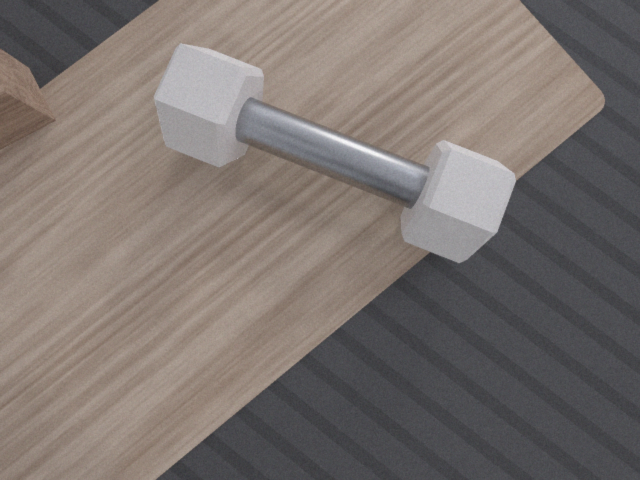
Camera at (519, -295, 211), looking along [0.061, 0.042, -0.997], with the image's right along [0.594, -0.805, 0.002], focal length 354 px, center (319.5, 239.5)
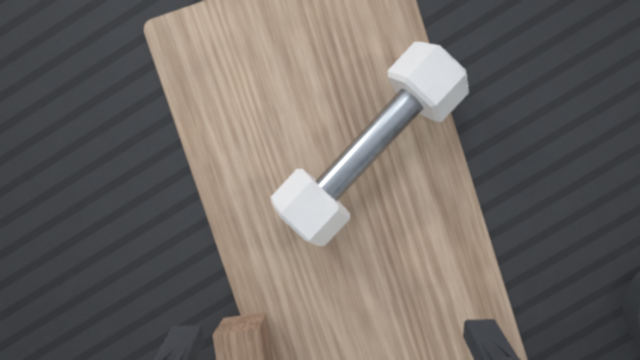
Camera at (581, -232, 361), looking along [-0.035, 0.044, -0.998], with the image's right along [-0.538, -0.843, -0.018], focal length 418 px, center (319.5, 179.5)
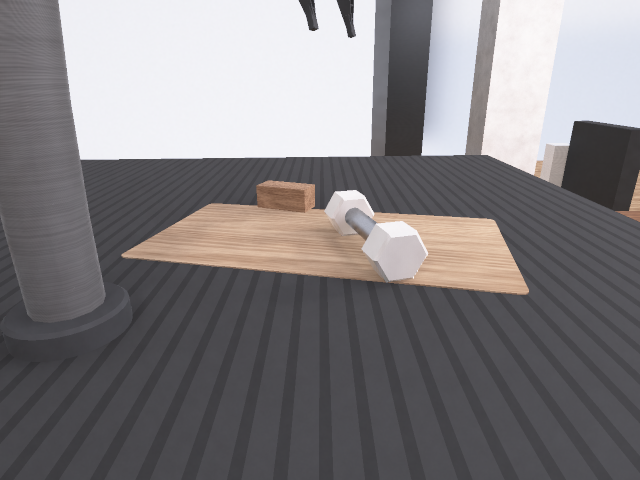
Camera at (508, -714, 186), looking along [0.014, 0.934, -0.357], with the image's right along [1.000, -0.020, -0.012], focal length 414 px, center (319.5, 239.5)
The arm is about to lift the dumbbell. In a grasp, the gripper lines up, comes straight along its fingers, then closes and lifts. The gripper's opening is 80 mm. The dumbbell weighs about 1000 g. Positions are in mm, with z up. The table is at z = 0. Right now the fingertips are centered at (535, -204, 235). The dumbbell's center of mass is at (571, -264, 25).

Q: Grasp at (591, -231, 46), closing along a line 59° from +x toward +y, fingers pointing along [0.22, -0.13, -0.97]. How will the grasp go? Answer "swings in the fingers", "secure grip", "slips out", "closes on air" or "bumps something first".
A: closes on air
